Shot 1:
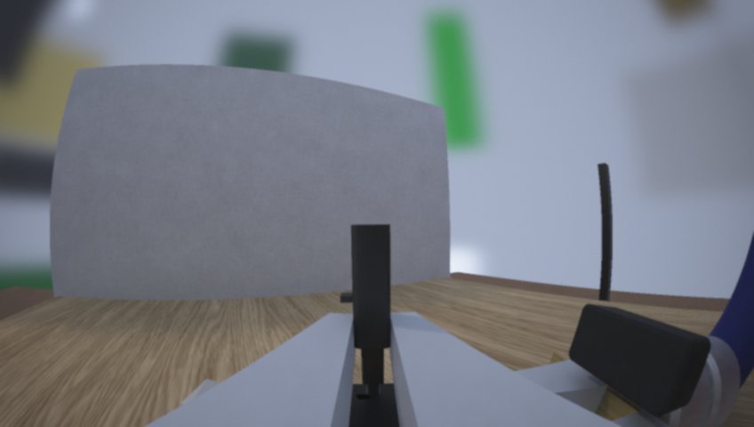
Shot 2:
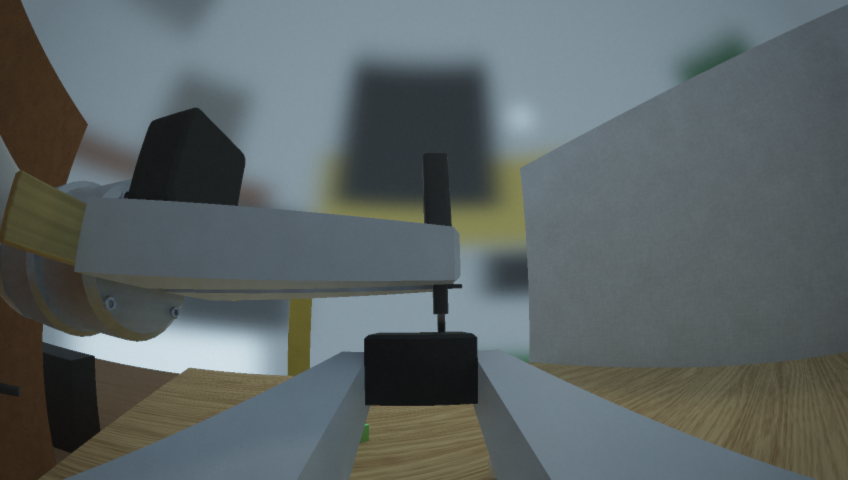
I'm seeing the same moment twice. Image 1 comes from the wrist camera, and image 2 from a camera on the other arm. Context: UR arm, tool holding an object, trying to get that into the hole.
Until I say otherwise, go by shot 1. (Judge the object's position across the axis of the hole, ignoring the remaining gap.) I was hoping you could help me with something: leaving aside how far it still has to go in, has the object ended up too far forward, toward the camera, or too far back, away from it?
back

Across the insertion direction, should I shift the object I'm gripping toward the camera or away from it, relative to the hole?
I should shift it toward the camera.

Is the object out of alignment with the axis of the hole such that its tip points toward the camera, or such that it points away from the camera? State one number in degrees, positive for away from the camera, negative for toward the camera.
1
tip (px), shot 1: [373, 393]
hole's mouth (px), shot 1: [363, 396]
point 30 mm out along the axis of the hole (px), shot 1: [360, 299]
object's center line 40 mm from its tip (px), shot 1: [371, 260]
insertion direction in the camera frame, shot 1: [0.01, 1.00, 0.00]
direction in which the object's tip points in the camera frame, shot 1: [0.01, 1.00, 0.02]
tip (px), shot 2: [441, 332]
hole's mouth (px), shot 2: [436, 332]
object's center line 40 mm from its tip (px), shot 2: [435, 188]
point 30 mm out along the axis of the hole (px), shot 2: [434, 225]
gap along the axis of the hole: 0.2 mm
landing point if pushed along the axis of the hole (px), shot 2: [441, 332]
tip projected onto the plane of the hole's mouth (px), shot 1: [373, 394]
